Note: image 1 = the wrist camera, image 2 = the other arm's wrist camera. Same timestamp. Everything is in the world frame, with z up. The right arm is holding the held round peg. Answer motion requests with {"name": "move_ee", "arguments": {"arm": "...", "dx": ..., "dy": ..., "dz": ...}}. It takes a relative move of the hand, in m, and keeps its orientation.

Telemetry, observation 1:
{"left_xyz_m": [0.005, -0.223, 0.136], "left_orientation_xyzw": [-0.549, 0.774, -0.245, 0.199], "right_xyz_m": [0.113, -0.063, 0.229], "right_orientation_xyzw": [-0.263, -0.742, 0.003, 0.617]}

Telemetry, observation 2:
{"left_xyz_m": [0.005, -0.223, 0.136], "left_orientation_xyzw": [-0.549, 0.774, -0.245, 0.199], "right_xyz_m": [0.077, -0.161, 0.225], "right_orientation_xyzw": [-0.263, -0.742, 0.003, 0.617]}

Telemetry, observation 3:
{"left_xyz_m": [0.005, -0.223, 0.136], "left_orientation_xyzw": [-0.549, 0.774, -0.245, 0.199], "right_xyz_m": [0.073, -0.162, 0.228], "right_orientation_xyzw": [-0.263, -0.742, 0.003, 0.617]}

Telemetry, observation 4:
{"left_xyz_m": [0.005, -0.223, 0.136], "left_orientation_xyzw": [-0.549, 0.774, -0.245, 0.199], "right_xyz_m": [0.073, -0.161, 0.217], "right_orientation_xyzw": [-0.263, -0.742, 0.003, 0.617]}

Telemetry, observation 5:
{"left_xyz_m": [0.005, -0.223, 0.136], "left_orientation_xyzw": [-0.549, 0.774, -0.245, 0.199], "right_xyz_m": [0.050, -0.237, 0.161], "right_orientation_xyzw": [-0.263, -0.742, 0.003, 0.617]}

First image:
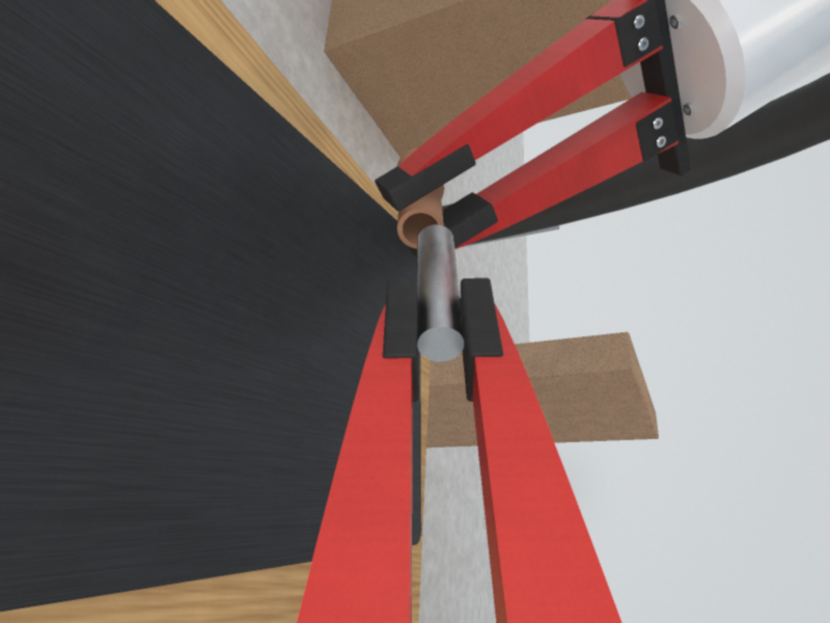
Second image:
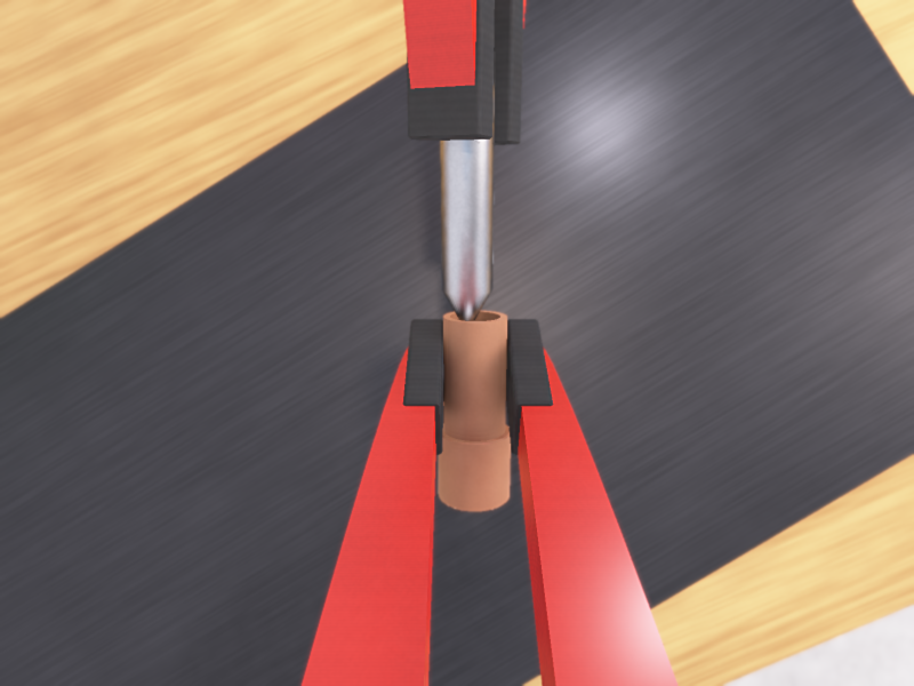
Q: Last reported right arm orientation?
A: [-0.263, -0.742, 0.003, 0.617]
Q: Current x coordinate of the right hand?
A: 0.050
